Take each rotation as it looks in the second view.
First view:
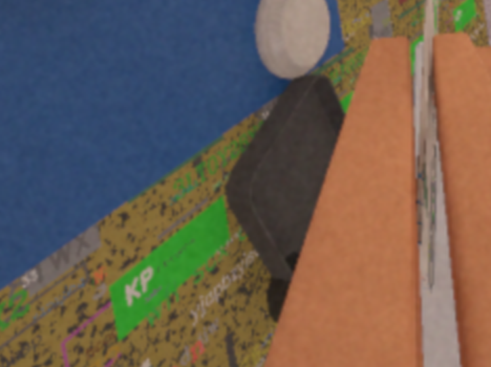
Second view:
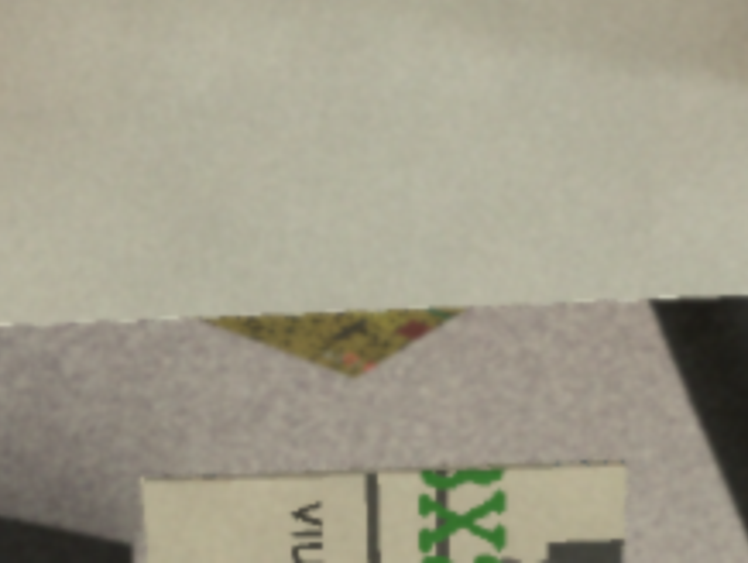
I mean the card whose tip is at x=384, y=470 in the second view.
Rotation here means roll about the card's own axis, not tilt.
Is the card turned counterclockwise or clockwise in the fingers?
Counterclockwise
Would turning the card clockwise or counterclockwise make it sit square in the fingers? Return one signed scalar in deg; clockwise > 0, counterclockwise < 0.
6
